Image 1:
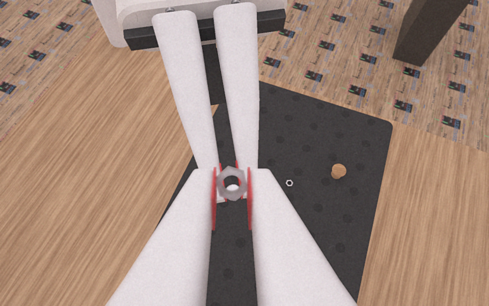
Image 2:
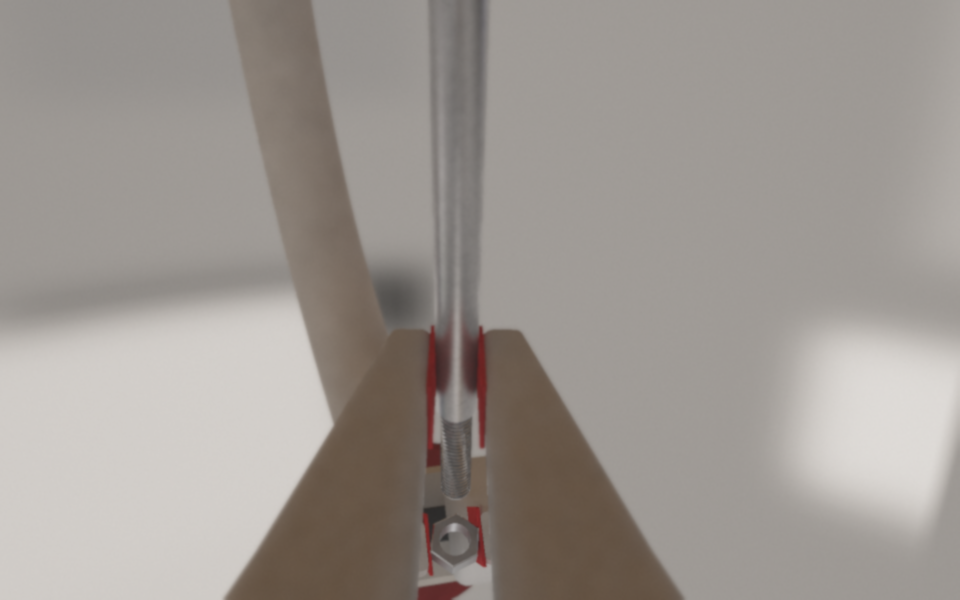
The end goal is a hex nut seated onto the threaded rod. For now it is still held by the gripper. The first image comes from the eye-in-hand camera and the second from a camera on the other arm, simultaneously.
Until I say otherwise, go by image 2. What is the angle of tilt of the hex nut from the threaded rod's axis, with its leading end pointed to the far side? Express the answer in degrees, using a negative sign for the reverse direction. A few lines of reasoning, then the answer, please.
Leading end at (455, 539)
10 mm back along its center line: (453, 553)
If it were straight, that would be at (455, 565)
The difference has a component of 11.2 px to the far side
At about 4.29 px/mm, that's 11.2 / 4.29 = 2.6 mm
Its rear end leans asin(2.6 / 10) = 15° that way, so its leading end points to the near side
Answer: -15

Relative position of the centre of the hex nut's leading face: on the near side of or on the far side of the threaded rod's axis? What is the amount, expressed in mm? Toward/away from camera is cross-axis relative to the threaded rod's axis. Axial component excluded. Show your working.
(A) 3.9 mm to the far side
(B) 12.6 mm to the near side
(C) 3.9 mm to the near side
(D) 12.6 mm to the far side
Leading end at (455, 539), threaded rod at (455, 488)
Gap along the axis ≈ 11.7 mm
Pushed straight on, it lands at (455, 505)
Its miss has a component of 17.0 px to the near side
Scale that way ≈ 4.32 px/mm
Offset = 17.0 / 4.32 = 3.9 mm
Answer: C

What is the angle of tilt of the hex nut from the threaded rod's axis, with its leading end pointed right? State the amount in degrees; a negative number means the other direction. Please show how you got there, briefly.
Leading end at (455, 539)
10 mm back along its center line: (453, 553)
If it were straight, that would be at (455, 565)
The difference has a component of 2.0 px left
At about 4.6 px/mm, that's 2.0 / 4.6 = 0.4 mm
Its rear end leans asin(0.4 / 10) = 2° that way, so its leading end points right
Answer: 2
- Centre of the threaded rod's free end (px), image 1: (233, 192)
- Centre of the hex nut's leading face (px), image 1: (231, 181)
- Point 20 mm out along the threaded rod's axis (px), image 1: (234, 192)
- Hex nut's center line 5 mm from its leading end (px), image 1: (231, 184)
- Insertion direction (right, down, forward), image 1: [-0.04, 0.12, 0.99]
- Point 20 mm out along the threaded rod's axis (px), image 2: (455, 544)
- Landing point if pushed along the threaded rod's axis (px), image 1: (231, 182)
